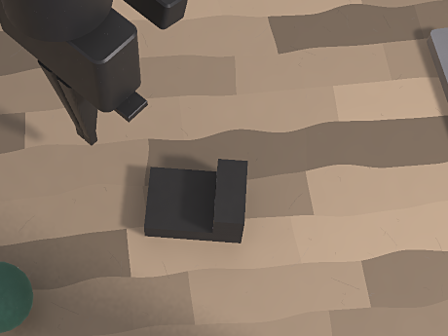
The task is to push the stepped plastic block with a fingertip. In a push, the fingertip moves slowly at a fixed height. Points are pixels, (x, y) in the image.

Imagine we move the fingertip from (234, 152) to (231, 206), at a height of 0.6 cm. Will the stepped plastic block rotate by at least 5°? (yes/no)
yes
